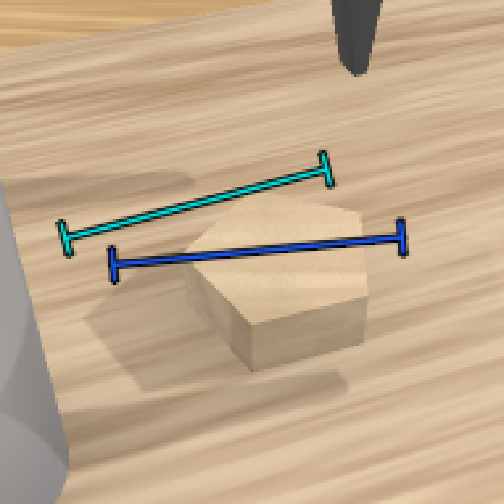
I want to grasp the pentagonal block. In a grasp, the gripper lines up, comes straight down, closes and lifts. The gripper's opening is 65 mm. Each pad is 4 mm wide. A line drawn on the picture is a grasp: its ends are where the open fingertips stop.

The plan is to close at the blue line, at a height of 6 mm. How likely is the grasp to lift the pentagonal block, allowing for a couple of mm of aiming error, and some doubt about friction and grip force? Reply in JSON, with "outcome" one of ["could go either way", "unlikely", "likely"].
{"outcome": "likely"}
